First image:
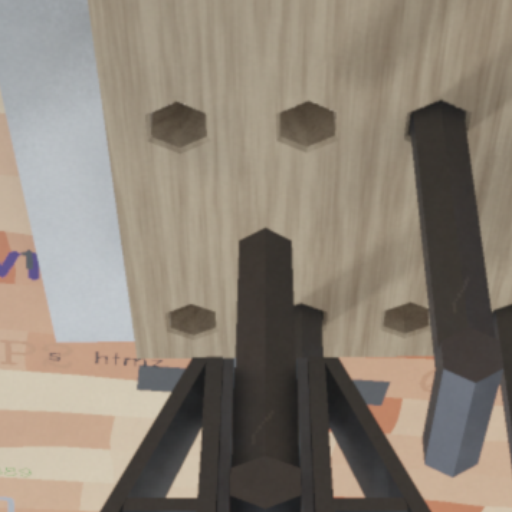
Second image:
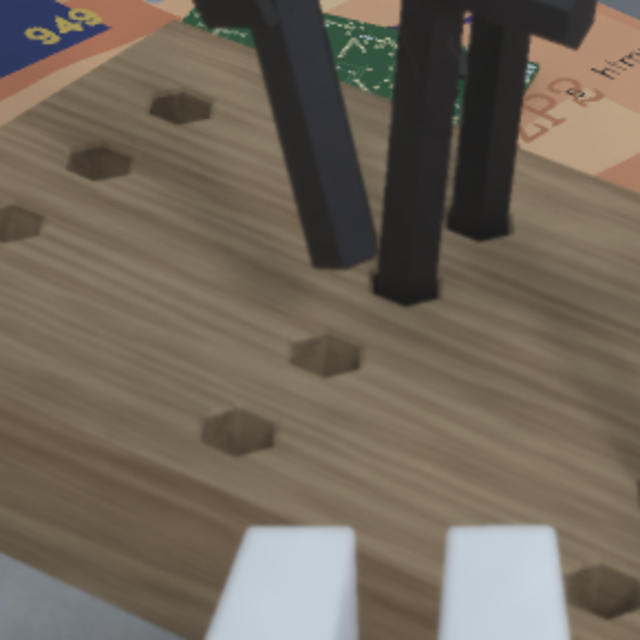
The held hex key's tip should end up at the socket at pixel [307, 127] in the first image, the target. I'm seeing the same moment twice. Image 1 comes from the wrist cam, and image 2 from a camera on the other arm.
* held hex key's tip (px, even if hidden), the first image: (265, 251)
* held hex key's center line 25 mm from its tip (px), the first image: (265, 357)
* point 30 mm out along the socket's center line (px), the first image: (314, 293)
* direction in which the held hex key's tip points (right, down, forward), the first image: [0.00, -0.58, 0.81]
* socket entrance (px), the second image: (326, 352)
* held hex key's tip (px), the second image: (346, 257)
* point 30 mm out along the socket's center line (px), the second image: (342, 130)
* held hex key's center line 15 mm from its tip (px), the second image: (314, 131)
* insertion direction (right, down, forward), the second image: [-0.12, 0.79, 0.60]
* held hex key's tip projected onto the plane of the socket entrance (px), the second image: (335, 393)
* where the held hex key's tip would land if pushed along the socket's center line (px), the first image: (264, 153)
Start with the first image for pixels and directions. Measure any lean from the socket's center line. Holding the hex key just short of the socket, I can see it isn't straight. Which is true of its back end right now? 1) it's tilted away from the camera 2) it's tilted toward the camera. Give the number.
2
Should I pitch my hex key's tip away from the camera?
No.
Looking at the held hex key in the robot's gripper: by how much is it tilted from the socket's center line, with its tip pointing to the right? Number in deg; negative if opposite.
0
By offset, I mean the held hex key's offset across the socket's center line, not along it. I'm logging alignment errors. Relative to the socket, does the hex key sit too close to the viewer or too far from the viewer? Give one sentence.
It sits too far from the viewer.
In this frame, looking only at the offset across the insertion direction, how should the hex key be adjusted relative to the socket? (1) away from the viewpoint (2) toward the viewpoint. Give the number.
2
